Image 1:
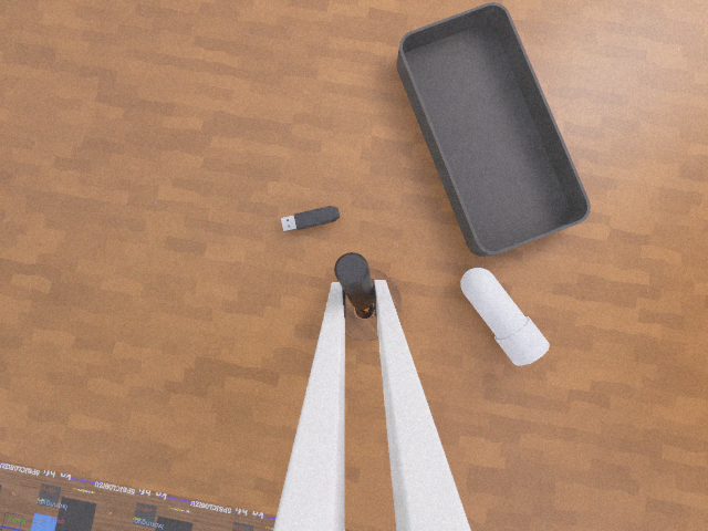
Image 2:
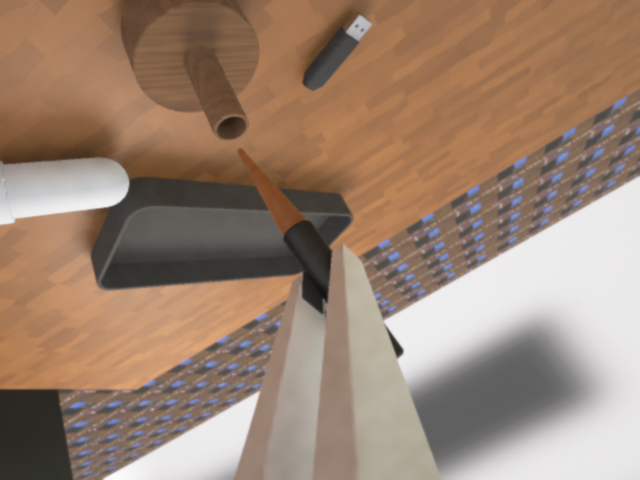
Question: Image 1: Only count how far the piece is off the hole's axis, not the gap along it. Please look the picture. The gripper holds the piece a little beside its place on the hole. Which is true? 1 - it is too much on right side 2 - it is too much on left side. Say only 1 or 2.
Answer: 1
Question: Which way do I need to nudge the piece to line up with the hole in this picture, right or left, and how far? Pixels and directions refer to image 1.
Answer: Left, 1.1 mm
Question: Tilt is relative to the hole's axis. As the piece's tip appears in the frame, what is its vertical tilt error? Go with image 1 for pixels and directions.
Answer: Tip tilted down
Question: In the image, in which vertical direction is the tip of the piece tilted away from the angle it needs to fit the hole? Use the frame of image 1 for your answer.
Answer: Down
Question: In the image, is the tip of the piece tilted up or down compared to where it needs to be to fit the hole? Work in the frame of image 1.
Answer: down
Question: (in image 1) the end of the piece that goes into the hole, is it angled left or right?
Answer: right
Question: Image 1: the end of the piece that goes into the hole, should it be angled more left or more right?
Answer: left
